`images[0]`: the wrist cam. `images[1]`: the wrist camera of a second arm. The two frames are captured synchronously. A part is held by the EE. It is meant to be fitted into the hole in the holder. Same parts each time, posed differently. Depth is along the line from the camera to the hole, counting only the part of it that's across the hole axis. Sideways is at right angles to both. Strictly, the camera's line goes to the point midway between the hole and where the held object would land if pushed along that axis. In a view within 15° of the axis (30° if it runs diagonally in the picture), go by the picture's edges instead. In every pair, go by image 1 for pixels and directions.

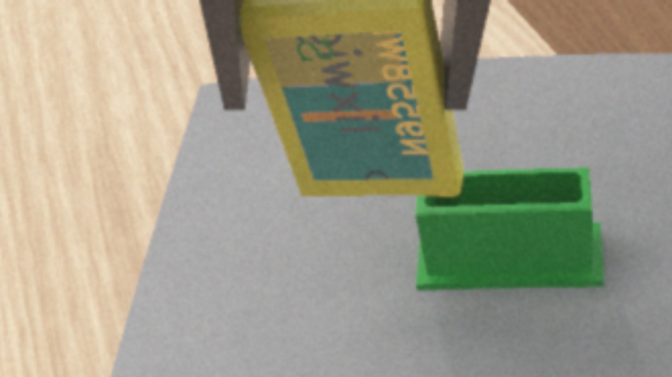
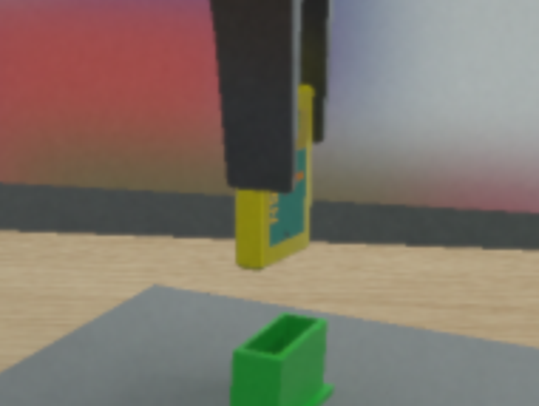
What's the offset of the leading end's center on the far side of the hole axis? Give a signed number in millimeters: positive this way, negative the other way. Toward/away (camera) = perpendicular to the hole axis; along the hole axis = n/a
-6.6
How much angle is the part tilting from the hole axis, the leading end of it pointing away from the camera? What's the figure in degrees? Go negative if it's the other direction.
2.4
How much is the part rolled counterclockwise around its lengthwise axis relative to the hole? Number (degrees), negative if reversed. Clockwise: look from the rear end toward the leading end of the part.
-5.2
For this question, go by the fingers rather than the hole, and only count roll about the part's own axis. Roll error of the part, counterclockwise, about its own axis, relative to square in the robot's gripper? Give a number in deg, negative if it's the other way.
-10.9
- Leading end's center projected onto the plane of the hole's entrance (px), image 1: (393, 231)

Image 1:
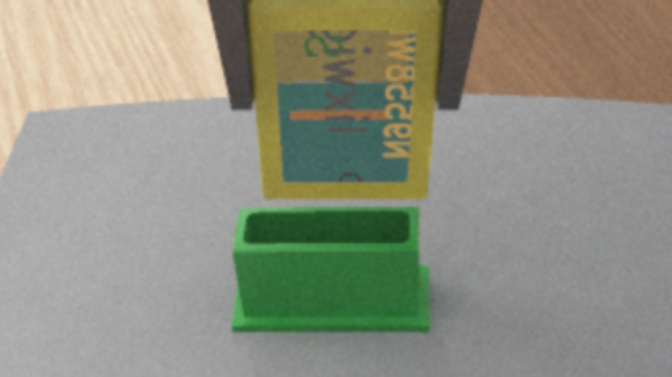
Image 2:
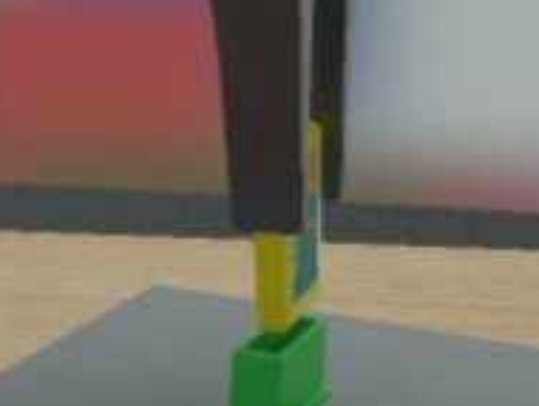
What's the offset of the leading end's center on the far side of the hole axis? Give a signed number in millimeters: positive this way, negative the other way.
2.2
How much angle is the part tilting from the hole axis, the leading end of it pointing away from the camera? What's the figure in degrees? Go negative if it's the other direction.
3.6
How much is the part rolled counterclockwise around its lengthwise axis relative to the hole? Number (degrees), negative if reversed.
2.5
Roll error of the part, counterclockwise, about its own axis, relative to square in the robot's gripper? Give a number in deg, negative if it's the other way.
0.0
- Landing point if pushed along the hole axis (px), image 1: (346, 216)

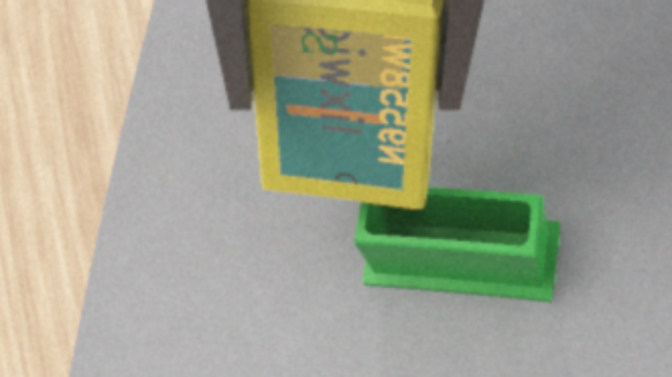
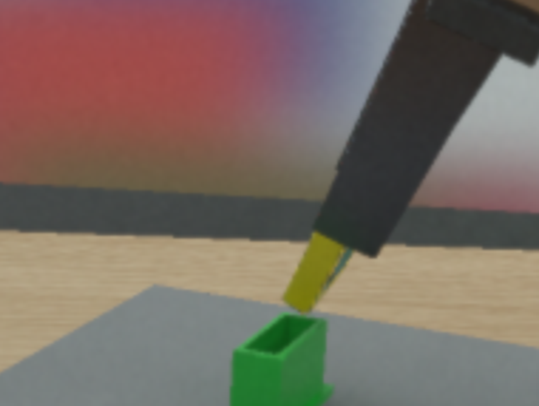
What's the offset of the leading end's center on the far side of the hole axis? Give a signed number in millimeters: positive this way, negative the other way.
9.6
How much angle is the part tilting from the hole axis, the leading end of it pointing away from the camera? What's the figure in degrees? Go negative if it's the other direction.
-15.9
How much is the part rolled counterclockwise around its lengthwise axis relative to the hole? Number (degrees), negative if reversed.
1.2
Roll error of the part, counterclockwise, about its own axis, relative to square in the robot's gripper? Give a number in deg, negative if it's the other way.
-10.5
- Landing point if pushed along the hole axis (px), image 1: (354, 205)
